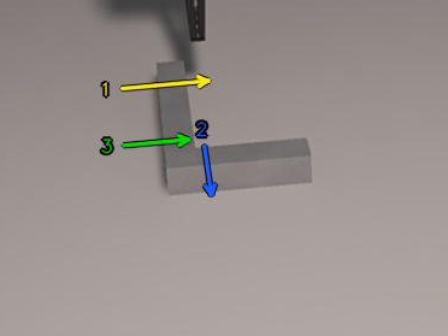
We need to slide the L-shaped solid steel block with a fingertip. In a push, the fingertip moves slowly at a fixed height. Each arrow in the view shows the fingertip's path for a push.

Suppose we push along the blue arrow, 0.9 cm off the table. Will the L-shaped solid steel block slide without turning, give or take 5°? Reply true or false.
true

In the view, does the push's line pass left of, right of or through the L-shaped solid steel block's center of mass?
Through it

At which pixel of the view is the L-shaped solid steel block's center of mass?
(203, 138)

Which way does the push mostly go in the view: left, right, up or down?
down

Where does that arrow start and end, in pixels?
From (204, 145) to (211, 194)
